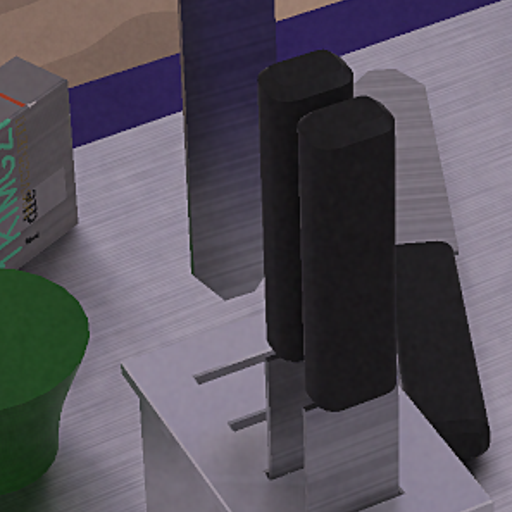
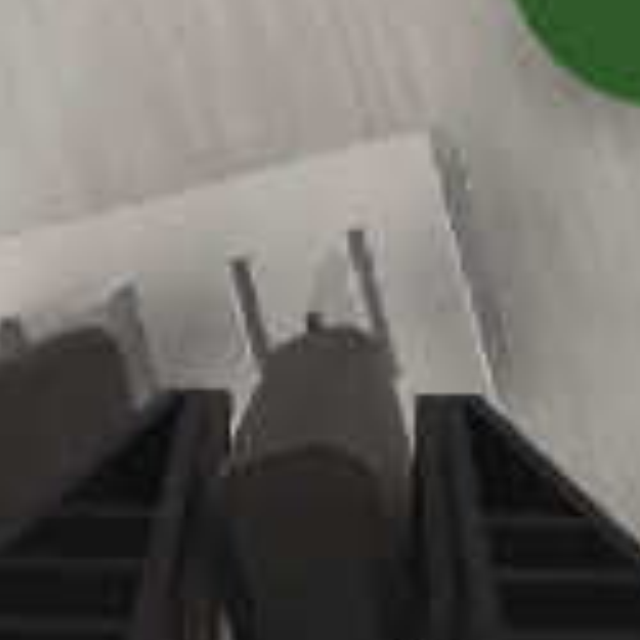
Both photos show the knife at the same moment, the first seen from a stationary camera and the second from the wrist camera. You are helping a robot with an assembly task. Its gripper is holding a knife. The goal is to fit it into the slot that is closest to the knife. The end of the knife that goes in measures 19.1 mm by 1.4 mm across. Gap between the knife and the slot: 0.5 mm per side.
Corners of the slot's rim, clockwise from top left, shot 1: [194, 376], [285, 343], [290, 350], [199, 383]
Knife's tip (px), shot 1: [238, 295]
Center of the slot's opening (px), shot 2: [372, 306]
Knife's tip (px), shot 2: [355, 319]
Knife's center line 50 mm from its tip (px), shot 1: [229, 74]
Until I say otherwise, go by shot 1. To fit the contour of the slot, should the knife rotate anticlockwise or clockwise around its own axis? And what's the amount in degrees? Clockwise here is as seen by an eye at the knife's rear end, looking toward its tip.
0°
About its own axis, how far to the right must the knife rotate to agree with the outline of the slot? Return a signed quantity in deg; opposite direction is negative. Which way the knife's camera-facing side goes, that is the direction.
0
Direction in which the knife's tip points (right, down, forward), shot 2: [0.02, 0.02, 1.00]
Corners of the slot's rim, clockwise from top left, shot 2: [344, 233], [361, 228], [400, 380], [383, 385]
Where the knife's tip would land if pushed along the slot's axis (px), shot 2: [371, 305]
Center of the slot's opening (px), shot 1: [242, 363]
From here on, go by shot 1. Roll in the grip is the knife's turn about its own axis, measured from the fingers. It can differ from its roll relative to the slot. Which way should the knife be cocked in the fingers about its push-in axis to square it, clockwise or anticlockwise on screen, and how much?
clockwise, 16°
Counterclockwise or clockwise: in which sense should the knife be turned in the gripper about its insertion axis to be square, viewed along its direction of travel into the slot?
Clockwise
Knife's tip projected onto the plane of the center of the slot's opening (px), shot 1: [241, 363]
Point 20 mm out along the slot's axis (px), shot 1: [239, 285]
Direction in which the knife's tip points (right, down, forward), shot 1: [-0.02, 0.87, 0.49]
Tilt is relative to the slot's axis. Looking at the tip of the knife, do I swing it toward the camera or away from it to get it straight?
Away
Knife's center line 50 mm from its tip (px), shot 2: [344, 380]
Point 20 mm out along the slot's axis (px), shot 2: [353, 323]
